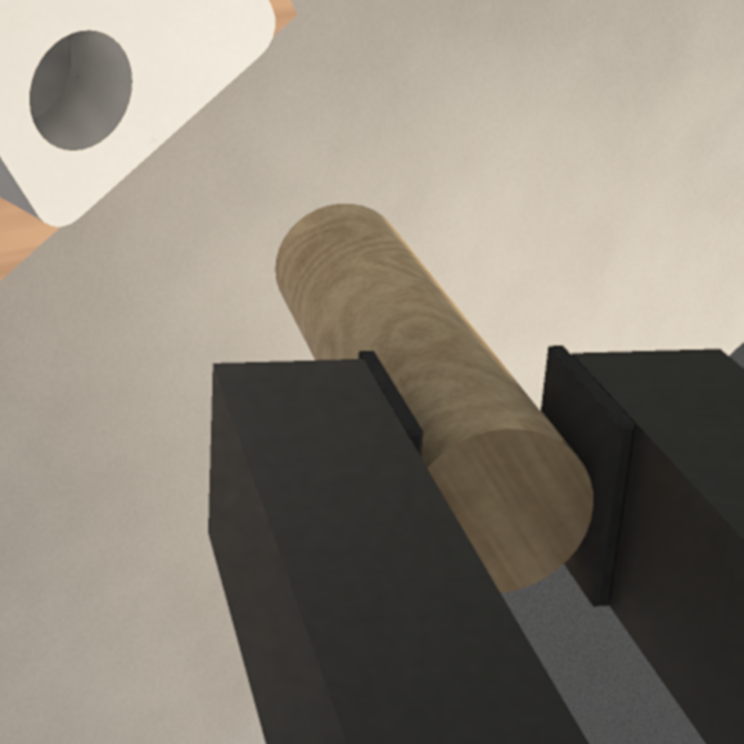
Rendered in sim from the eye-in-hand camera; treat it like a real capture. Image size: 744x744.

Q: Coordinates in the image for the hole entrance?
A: (81, 91)

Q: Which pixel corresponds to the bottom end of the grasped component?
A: (339, 265)

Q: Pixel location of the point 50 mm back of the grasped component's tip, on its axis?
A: (474, 474)

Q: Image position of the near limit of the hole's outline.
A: (35, 69)

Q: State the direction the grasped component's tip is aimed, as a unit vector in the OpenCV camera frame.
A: [-0.03, -0.38, 0.92]

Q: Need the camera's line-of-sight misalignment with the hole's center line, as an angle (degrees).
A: 35°

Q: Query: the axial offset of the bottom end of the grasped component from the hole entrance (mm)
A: 36.1 mm

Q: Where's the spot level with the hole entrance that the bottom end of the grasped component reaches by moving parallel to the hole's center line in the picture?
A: (152, 177)

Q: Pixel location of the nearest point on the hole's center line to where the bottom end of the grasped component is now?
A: (268, 169)

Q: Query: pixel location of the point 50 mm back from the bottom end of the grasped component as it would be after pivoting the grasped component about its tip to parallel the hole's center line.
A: (734, 450)

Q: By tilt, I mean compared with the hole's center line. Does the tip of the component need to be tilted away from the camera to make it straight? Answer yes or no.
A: no

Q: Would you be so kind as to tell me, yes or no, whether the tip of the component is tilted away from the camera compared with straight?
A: Yes

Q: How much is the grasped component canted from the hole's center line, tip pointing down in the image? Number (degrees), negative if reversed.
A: -11

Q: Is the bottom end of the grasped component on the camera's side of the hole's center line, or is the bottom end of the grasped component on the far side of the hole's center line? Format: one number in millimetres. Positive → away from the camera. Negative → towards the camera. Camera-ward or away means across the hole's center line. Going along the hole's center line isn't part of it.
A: +15.7

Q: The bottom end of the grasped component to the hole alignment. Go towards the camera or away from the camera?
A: towards
